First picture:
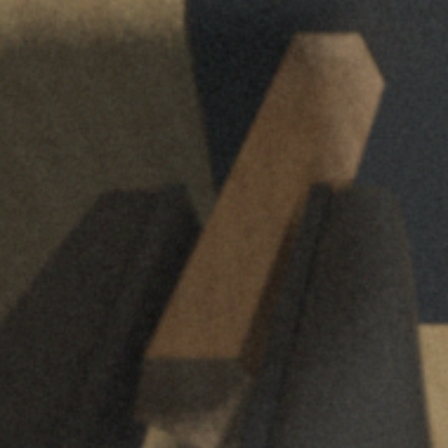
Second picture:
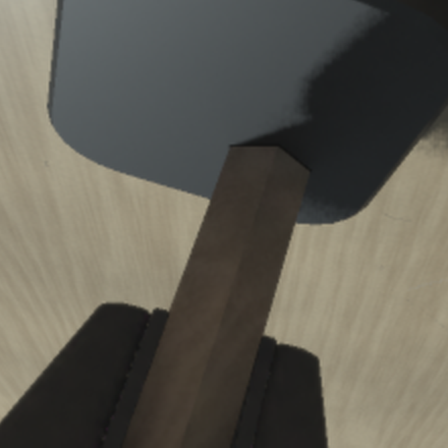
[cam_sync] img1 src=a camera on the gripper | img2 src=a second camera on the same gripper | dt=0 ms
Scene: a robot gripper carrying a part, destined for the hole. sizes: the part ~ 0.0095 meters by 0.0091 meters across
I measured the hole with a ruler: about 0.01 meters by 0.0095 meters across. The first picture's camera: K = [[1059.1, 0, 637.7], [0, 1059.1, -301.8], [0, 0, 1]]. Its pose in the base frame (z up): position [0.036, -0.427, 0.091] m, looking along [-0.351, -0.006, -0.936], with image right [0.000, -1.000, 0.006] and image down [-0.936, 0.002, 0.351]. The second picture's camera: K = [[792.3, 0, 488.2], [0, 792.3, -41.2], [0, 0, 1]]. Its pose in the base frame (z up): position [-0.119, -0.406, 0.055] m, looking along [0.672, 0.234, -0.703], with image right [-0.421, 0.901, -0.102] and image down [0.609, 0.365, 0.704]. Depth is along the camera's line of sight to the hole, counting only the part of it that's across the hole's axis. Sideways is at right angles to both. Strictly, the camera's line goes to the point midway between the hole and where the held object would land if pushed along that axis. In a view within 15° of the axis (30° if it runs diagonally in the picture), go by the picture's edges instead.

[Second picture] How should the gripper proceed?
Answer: It's lined up and straight, so guide it straight in.
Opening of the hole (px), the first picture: [332, 69]
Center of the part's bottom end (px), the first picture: [332, 69]
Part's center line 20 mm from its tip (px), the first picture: [261, 248]
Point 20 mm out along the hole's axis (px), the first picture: [263, 247]
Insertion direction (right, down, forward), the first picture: [-0.01, -0.35, 0.94]
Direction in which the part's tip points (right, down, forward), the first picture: [0.00, -0.35, 0.94]
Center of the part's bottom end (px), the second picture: [267, 165]
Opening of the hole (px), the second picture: [267, 163]
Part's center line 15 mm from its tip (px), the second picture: [224, 295]
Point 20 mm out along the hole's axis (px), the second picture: [207, 343]
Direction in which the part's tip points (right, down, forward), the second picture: [0.10, -0.71, 0.70]
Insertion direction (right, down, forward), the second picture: [0.10, -0.70, 0.70]
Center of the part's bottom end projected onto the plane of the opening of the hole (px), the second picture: [267, 164]
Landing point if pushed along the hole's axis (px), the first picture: [332, 68]
